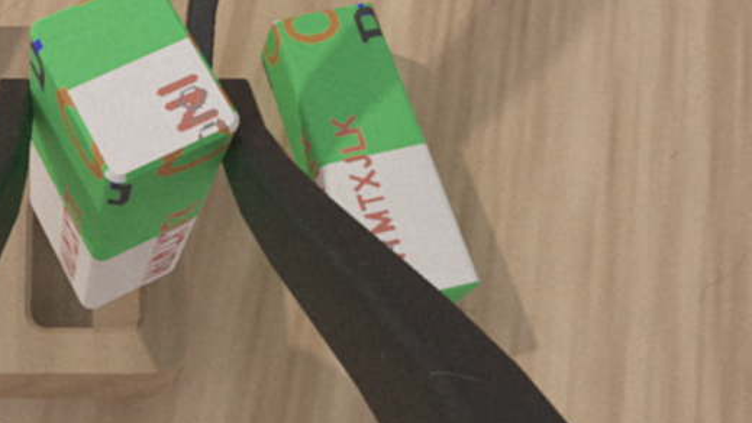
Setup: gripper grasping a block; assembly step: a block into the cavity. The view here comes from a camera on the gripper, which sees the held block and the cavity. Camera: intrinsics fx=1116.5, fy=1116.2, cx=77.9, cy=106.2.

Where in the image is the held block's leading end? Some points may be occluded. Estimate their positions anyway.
[101, 231]
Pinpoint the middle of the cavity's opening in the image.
[85, 258]
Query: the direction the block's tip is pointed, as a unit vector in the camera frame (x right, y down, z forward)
[-0.04, 0.40, 0.92]
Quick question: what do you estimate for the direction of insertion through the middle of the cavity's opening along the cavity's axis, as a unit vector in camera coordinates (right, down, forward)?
[-0.01, 0.41, 0.91]
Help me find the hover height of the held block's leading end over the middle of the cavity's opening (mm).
18
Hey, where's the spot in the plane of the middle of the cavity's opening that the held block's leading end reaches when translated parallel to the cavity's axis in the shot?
[99, 259]
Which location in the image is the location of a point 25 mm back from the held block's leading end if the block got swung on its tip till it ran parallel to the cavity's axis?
[105, 185]
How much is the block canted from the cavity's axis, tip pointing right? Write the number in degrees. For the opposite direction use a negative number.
-2
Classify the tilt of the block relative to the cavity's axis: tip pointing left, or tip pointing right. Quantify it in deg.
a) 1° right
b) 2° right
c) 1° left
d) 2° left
d
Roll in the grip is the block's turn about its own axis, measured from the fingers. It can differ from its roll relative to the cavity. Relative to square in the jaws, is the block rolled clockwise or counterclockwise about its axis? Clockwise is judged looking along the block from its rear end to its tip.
Counterclockwise
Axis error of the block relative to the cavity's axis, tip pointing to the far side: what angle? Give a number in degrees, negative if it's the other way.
1
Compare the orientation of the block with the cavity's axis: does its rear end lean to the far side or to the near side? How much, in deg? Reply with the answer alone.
1° to the near side
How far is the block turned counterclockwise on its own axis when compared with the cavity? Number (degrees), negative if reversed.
27
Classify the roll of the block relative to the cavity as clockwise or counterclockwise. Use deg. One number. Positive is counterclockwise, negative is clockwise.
27
